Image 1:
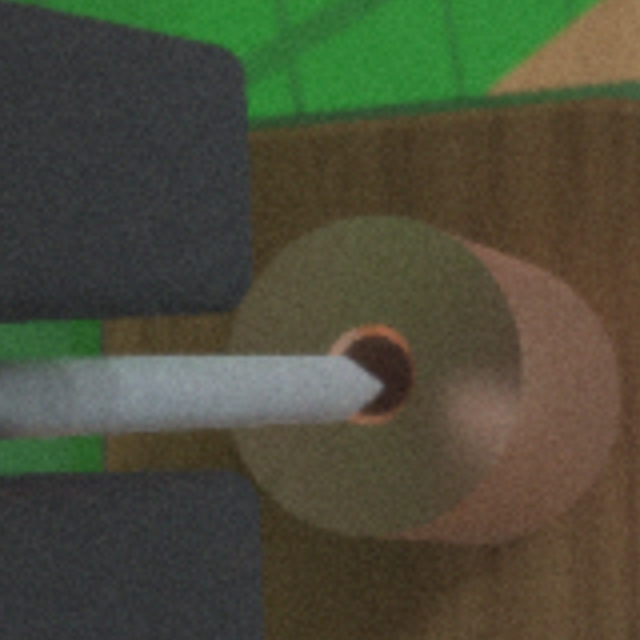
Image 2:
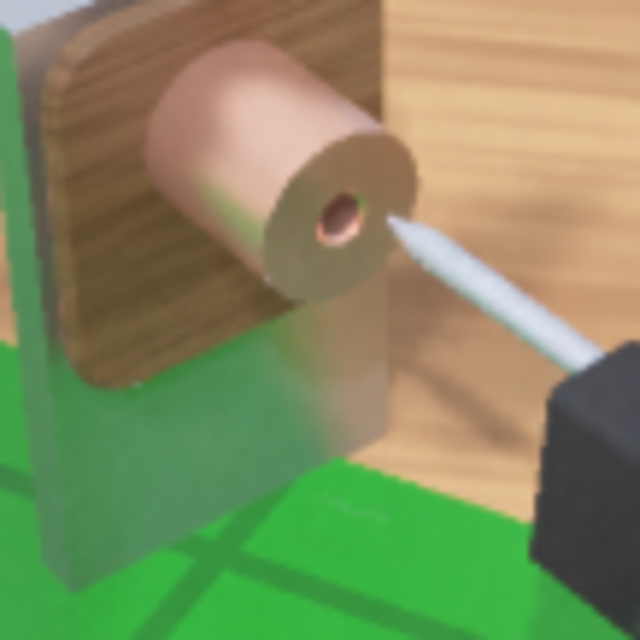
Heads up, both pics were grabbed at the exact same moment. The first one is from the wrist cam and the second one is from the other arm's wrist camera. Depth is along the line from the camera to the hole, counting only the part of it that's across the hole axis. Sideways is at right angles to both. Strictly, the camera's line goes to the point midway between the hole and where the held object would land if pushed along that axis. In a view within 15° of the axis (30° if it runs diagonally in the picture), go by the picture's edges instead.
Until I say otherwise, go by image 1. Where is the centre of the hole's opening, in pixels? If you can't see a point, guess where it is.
[370, 374]

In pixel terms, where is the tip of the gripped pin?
[378, 386]

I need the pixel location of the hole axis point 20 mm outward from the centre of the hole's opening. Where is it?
[157, 326]

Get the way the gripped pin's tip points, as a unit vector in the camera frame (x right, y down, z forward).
[0.42, -0.01, 0.91]

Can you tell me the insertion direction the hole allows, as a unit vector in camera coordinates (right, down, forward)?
[0.35, 0.08, 0.93]

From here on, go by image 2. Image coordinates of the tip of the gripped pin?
[388, 217]

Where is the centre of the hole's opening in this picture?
[341, 217]

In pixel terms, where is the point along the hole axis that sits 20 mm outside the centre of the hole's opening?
[524, 361]

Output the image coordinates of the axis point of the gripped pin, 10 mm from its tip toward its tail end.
[489, 291]

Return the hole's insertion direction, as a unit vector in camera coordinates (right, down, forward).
[-0.66, -0.50, 0.57]

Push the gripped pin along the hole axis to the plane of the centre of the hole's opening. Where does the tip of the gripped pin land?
[352, 190]

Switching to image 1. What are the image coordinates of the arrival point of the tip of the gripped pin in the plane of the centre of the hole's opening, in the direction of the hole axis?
[414, 394]

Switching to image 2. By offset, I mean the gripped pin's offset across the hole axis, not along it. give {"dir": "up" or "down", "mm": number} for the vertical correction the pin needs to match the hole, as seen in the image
{"dir": "down", "mm": 2}

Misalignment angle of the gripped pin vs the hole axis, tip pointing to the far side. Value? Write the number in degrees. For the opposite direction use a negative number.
-7

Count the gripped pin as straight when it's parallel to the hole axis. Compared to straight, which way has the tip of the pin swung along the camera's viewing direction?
Toward the camera
